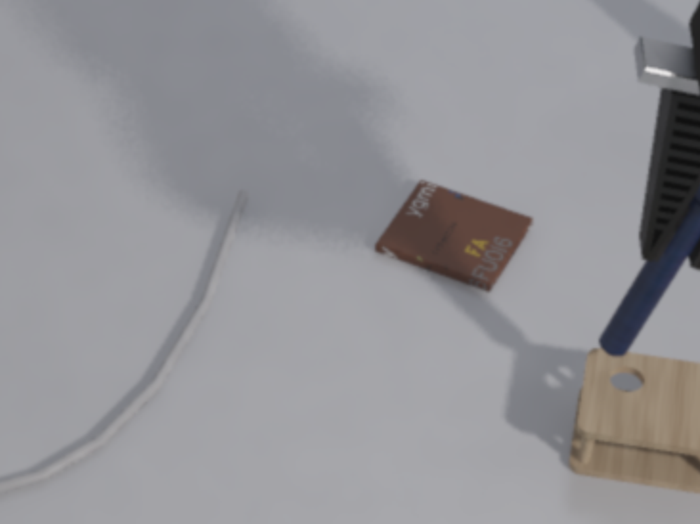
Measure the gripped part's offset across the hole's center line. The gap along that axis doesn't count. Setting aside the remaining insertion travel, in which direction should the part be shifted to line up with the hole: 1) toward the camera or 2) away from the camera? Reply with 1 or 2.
1

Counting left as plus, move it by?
-9 mm

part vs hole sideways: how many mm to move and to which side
9 mm, right

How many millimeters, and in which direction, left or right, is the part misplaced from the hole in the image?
9 mm, left

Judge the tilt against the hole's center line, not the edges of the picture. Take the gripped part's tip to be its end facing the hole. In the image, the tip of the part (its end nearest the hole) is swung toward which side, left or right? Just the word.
left

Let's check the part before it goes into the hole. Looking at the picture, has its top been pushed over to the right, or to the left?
Right

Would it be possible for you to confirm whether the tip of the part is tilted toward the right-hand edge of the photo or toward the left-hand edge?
It is tilted toward the left-hand edge.
